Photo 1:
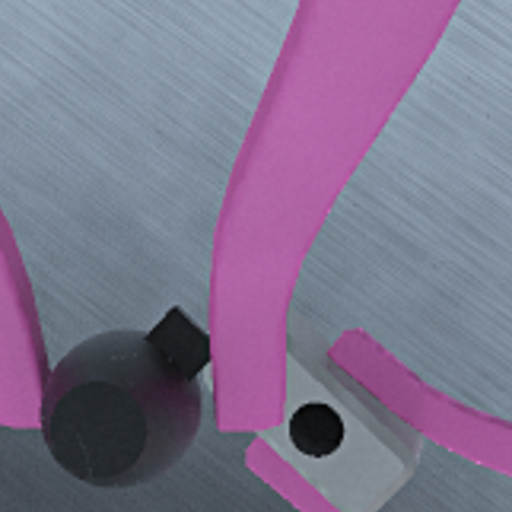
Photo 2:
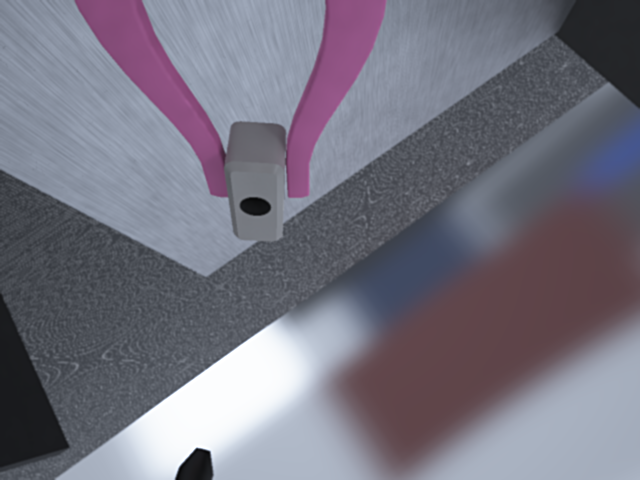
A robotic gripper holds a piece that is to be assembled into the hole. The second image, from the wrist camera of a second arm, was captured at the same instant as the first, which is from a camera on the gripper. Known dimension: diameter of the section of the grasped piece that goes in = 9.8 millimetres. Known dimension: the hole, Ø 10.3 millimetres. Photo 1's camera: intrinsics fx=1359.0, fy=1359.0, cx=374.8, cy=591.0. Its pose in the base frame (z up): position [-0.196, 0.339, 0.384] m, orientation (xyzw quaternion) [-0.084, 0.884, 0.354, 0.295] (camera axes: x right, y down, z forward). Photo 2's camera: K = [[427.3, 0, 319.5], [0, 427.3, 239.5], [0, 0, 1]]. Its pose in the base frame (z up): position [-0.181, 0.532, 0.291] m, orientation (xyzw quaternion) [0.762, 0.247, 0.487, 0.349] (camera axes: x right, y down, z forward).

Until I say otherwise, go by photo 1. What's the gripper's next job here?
Swing the piece's rear end 10° left and 7° toward the bottom of the picture, pivoting on its leading end. Move the piece 9.9 mm right and 23.6 mm toward the bottom of the picture. Then slide it straight in.
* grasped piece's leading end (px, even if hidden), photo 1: [155, 379]
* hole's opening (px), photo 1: [316, 429]
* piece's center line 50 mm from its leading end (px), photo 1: [100, 428]
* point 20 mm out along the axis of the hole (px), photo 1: [298, 459]
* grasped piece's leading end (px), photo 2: [203, 449]
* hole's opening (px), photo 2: [255, 206]
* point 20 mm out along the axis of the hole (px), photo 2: [250, 260]
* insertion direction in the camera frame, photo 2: [-0.01, -0.84, 0.54]
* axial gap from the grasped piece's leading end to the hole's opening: 68.5 mm
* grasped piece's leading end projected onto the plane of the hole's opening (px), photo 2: [229, 243]
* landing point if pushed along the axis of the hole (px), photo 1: [258, 297]
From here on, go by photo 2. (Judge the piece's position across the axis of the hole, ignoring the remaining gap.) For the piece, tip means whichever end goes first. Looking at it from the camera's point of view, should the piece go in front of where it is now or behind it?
front
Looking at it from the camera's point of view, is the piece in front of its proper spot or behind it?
behind
